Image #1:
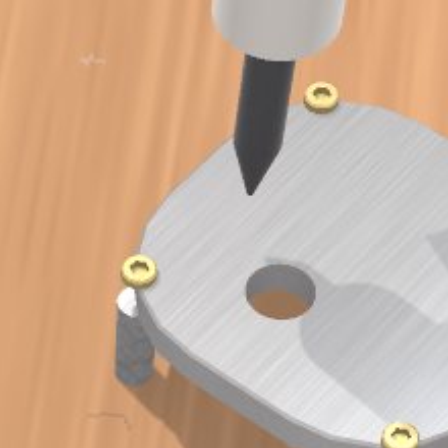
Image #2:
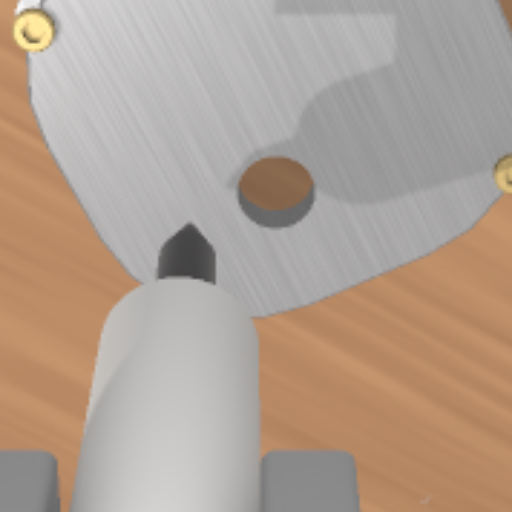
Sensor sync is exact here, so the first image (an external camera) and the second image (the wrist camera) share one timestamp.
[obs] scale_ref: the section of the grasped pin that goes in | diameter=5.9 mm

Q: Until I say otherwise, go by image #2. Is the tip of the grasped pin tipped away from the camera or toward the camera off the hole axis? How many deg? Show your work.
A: If it were straight, the grasped pin would be seen about 25° from end-on
It's seen about 23° from end-on
Its rear end leans 25 - 23 = 2° toward the camera, so its tip points away from the camera
Answer: Away, 2°
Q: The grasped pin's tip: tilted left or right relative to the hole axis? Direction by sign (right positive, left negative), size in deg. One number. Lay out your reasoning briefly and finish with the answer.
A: Tip at [190, 226]
50 mm back along its center line: [169, 469]
If it were straight, that would be at [169, 489]
The difference has a component of 0.4 px left
At about 12.52 px/mm, that's 0.4 / 12.52 = 0.0 mm
Its rear end leans asin(0.0 / 50) = 0° that way
Answer: 0
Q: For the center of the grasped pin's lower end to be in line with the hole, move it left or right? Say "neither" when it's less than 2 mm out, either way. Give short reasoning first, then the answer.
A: Tip at [190, 226], hole at [276, 192]
Gap along the axis ≈ 8.4 mm
Pushed straight in, it lands at [192, 194]
Its miss has a component of 83.3 px left
Scale that way ≈ 9.05 px/mm
Offset = 83.3 / 9.05 = 9.2 mm
Answer: Right
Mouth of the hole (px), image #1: [280, 291]
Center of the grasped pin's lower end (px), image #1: [250, 192]
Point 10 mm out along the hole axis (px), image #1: [287, 237]
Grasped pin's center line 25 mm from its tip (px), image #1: [272, 39]
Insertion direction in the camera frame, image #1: [0.01, 0.49, 0.87]
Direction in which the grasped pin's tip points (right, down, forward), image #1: [-0.02, 0.50, 0.87]
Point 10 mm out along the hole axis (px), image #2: [277, 231]
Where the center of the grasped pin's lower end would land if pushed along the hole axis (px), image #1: [245, 238]
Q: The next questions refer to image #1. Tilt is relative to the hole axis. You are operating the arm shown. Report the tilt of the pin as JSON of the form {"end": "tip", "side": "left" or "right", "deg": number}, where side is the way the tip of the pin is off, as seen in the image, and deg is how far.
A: {"end": "tip", "side": "left", "deg": 2}
